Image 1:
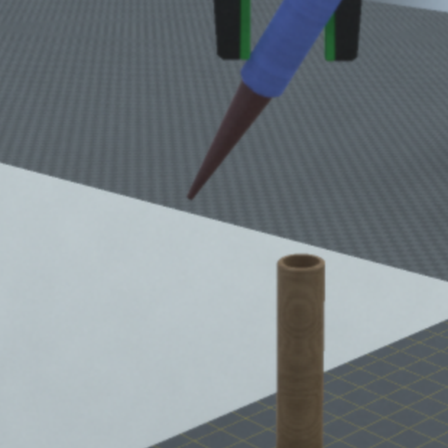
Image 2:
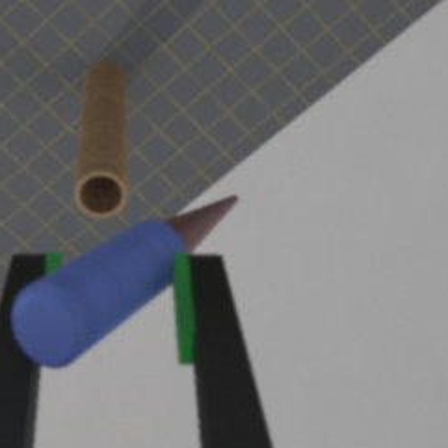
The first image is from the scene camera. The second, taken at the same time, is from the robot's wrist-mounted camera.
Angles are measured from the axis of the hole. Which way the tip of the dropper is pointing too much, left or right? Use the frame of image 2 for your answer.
It points too much to the right.
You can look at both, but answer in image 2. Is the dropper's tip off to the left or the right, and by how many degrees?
The right, 27°
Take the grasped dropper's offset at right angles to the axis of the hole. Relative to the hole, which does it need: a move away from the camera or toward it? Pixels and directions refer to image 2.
away
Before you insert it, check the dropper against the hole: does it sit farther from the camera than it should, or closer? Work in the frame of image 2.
Closer
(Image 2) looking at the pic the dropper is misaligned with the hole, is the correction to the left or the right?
to the left
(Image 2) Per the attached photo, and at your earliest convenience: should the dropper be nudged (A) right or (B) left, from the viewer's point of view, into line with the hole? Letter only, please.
B
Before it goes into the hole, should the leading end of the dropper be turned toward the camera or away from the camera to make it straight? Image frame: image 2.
toward
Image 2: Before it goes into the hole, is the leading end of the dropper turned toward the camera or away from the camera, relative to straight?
away
